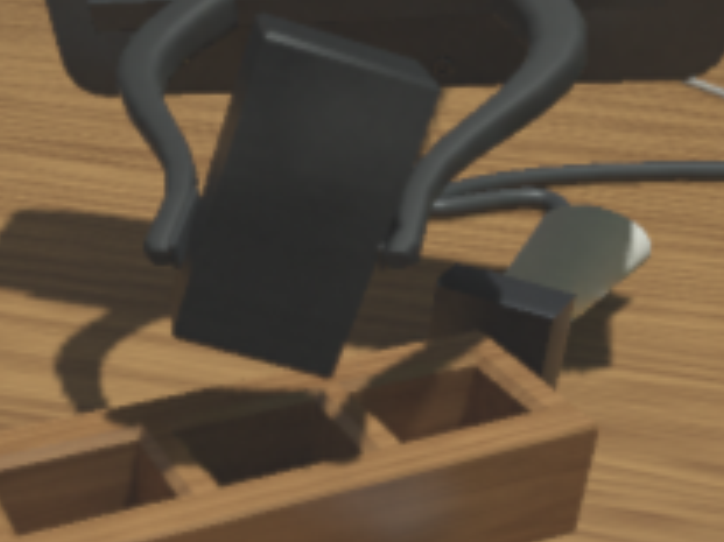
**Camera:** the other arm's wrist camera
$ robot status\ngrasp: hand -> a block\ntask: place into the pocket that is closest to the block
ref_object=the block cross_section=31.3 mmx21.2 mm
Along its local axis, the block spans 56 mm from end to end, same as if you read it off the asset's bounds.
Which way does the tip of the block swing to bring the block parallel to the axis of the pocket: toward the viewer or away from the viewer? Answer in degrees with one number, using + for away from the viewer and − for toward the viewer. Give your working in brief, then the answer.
If it were straight, the block would be seen about 61° from end-on
It's seen about 70° from end-on
Its back end leans 70 - 61 = 9° away from the viewer, so its tip points toward the viewer
=> 9
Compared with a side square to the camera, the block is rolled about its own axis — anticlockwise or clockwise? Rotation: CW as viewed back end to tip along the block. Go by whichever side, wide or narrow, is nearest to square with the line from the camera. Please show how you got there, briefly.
Across its tip, its midline runs from (174, 319) to (319, 359)
Square to the camera, that would run from (175, 315) to (320, 364)
So it's rolled about 10° anticlockwise
=> Anticlockwise
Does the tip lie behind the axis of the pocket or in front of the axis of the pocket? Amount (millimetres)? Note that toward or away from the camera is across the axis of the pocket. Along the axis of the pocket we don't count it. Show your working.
Tip at (247, 339), pocket at (270, 434)
Gap along the axis ≈ 23.0 mm
Pushed straight in, it lands at (242, 439)
Its miss has a component of 6.8 px toward the viewer
Scale that way ≈ 2.7 px/mm
Offset = 6.8 / 2.7 = 2.5 mm
=> In front, 2.5 mm
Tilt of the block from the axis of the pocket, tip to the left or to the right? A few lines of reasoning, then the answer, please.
Tip at (247, 339)
50 mm back along its center line: (335, 83)
If it were straight, that would be at (260, 80)
The difference has a component of 75.0 px to the right
At about 5.82 px/mm, that's 75.0 / 5.82 = 12.9 mm
Its back end leans asin(12.9 / 50) = 15° that way, so its tip points to the left
=> Left
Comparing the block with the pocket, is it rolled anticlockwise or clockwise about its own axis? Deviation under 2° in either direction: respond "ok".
Clockwise
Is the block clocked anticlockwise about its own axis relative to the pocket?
No
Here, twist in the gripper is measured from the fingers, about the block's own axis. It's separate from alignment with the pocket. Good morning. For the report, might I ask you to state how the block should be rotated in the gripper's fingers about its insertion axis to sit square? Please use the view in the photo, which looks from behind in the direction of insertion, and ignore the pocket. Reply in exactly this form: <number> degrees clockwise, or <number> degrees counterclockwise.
20 degrees clockwise
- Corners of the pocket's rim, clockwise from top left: (175, 423), (314, 392), (367, 446), (221, 481)
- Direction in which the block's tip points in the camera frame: [-0.28, 0.84, 0.45]
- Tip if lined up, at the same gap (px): (276, 334)
